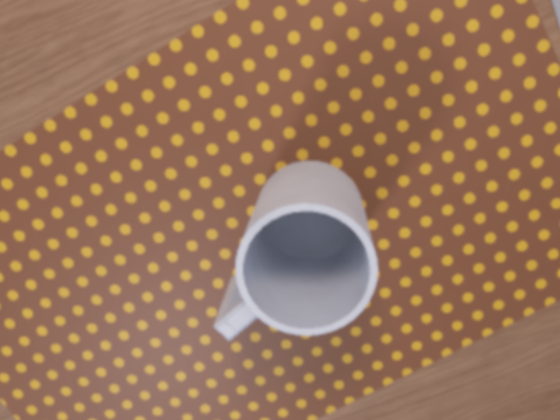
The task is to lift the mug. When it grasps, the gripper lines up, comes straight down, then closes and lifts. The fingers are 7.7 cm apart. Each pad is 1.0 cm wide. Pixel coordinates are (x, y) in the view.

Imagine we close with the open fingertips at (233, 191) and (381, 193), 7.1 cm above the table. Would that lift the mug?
No.
